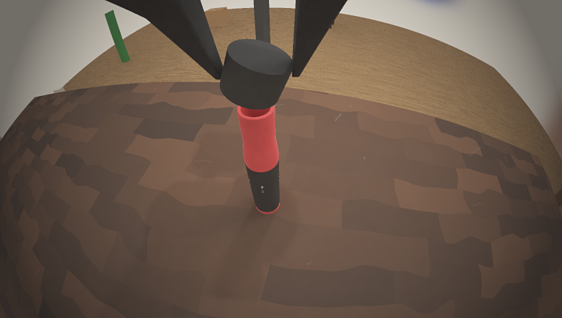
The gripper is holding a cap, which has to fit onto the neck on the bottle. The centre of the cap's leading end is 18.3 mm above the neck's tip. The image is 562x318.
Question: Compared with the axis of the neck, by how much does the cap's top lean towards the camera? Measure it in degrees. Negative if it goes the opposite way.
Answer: 7

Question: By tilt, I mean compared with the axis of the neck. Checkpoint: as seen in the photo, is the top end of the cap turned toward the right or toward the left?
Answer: right

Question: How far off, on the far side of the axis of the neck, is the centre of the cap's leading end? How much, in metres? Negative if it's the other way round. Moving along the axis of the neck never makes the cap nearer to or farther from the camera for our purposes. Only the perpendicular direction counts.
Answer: -0.0119

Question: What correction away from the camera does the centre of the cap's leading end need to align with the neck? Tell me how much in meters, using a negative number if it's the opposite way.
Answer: 0.0119

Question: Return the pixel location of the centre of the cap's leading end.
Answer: (249, 88)

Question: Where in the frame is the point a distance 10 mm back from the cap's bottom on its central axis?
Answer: (257, 67)

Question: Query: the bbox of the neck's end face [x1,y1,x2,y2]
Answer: [236, 96, 274, 119]

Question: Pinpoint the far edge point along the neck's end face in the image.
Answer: (254, 96)

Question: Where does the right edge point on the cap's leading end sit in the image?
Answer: (278, 93)

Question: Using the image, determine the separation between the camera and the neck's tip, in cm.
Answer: 10.0 cm

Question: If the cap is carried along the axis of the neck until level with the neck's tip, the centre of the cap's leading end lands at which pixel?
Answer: (254, 124)

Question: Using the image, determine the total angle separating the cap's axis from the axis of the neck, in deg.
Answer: 21
